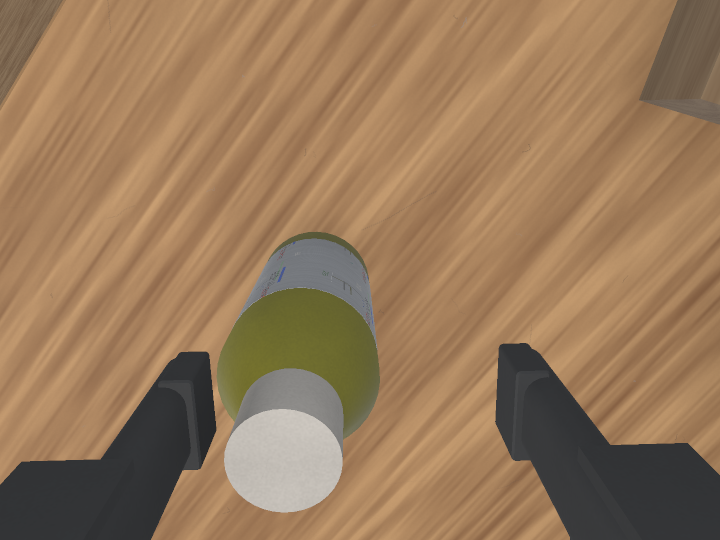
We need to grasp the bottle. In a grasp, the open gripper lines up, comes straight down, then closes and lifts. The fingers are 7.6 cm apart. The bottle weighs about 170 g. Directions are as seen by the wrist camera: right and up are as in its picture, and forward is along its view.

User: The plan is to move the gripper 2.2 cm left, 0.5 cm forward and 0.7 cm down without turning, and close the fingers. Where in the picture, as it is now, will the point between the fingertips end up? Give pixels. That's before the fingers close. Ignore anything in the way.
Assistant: [275, 411]

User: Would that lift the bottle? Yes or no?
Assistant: Yes

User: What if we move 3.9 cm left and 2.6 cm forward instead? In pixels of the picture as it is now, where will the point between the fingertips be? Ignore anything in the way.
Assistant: [232, 371]

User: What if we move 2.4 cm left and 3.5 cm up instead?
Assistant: [265, 256]

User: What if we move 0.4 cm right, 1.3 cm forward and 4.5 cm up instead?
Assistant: [370, 224]

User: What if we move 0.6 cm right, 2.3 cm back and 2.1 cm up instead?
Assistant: [381, 315]

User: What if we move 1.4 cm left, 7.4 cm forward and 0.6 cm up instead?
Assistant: [321, 334]

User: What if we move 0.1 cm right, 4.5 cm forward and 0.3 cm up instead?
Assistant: [360, 352]

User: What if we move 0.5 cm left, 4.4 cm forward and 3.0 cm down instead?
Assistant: [341, 450]

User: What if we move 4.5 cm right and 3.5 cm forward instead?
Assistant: [492, 366]
